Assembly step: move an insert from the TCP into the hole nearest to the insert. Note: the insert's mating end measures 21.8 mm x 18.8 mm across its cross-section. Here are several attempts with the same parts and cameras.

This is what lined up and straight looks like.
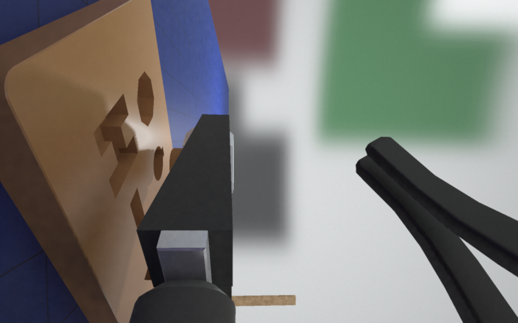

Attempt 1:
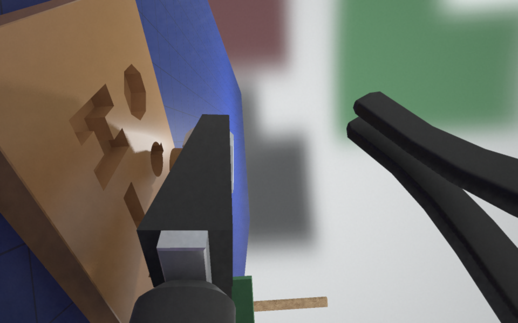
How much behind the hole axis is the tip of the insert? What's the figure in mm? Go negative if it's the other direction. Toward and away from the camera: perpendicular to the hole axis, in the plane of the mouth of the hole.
4

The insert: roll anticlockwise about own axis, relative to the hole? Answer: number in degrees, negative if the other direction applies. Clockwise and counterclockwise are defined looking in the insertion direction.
1
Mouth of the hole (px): (157, 159)
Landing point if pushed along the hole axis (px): (159, 164)
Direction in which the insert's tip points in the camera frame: [-1.00, -0.02, -0.07]

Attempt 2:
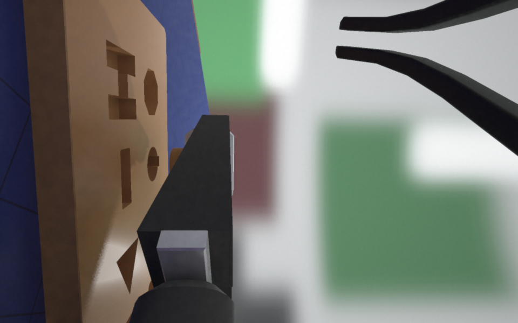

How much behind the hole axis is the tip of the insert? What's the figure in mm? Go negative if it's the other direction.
0

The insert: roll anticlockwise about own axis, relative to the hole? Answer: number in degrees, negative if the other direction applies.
0
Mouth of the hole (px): (152, 164)
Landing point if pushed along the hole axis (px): (153, 163)
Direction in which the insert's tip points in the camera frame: [-1.00, -0.02, -0.06]

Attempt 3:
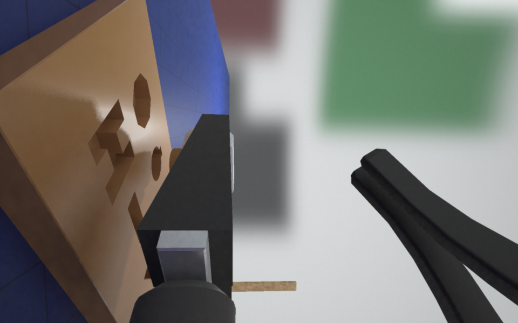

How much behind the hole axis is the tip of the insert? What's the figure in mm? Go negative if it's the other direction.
0

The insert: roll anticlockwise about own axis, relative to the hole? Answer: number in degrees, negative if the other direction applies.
0
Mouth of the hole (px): (156, 163)
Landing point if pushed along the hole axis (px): (156, 163)
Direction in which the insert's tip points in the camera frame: [-1.00, -0.01, -0.06]

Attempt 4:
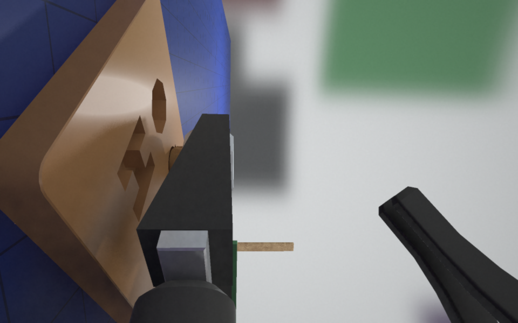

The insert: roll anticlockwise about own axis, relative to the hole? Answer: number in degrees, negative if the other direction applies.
0
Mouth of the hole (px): (172, 163)
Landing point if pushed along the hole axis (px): (172, 163)
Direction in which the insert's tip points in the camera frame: [-1.00, -0.02, -0.07]

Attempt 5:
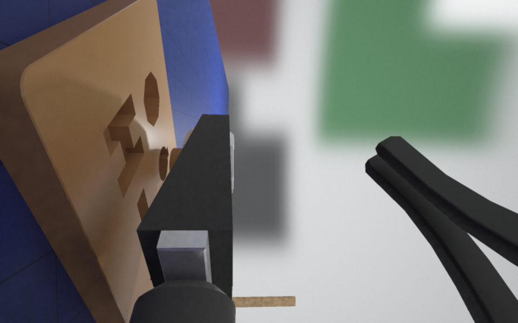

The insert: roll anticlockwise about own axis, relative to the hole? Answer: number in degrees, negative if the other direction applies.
0
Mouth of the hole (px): (163, 163)
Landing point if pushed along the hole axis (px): (163, 163)
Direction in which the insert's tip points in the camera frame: [-1.00, -0.02, -0.07]

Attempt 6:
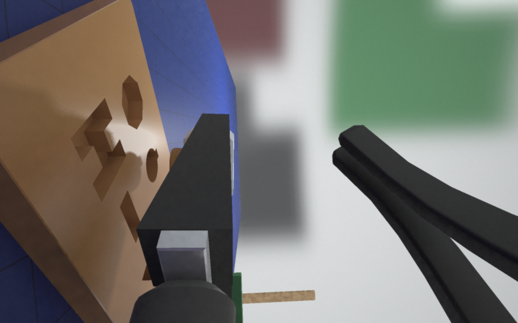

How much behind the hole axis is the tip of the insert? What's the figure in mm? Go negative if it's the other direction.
-2

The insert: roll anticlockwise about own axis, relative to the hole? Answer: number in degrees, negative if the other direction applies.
-14
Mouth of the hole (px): (152, 165)
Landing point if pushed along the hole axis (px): (151, 164)
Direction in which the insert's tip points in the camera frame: [-1.00, -0.02, -0.07]
